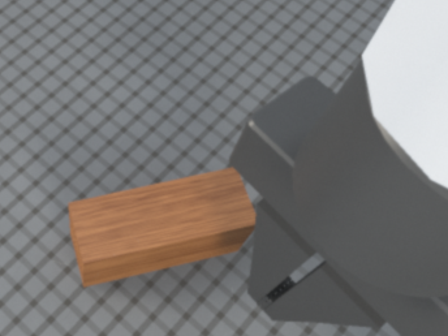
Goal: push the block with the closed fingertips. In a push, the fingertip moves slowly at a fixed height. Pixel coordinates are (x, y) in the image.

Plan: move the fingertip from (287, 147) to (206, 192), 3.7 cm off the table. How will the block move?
It slides along with almost no turn.
